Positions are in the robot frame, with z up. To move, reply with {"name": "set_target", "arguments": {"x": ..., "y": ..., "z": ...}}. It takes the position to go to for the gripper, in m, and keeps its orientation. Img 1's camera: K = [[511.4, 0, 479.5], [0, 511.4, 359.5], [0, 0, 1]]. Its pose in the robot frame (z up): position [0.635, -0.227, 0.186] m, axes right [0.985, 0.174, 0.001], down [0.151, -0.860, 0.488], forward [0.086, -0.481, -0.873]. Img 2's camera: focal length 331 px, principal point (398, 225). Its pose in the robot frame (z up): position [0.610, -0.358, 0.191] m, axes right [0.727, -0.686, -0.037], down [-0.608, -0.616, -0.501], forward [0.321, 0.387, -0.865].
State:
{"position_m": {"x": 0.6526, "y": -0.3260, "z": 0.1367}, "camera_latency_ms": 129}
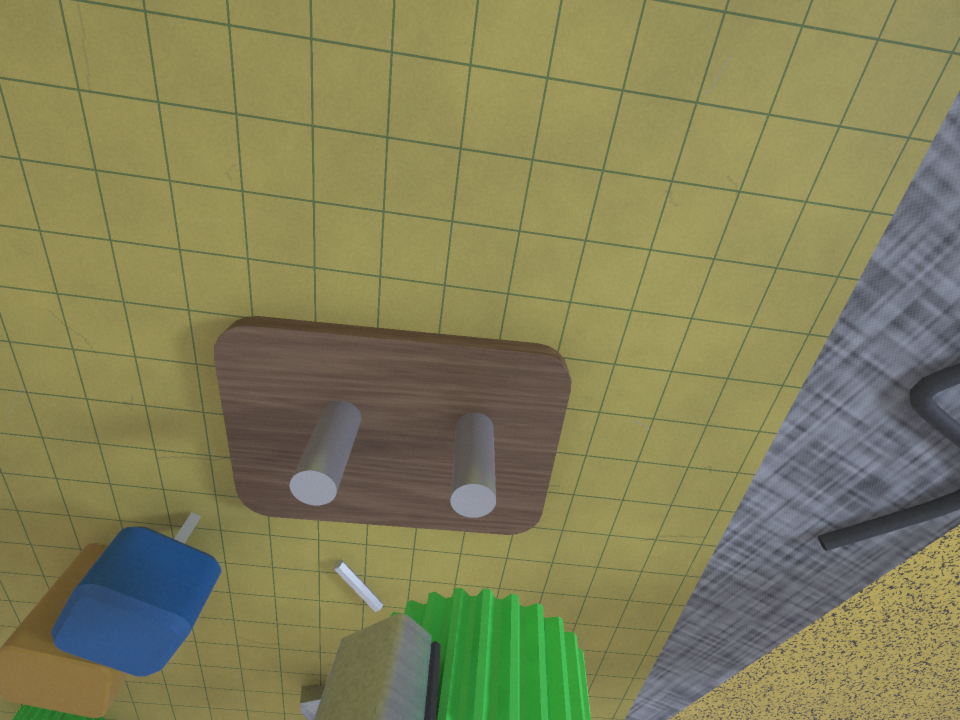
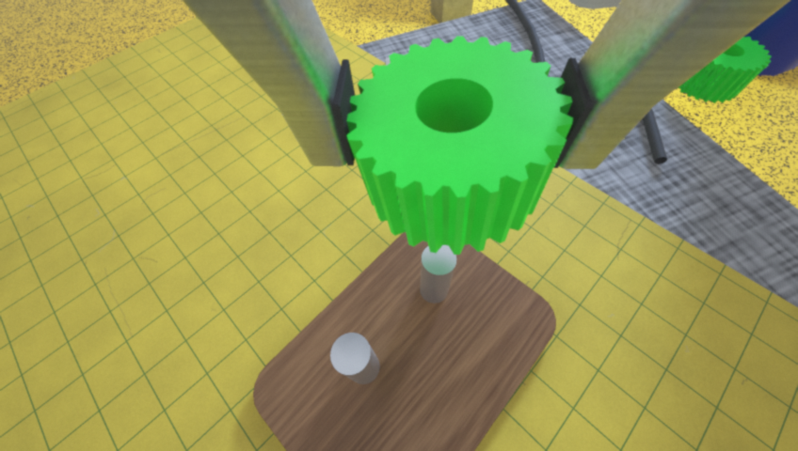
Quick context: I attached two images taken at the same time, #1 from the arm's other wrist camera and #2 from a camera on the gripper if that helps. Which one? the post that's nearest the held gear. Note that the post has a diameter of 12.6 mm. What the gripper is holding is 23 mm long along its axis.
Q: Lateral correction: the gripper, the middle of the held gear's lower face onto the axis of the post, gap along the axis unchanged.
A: {"name": "set_target", "arguments": {"x": 0.6513, "y": -0.3272, "z": 0.1367}}
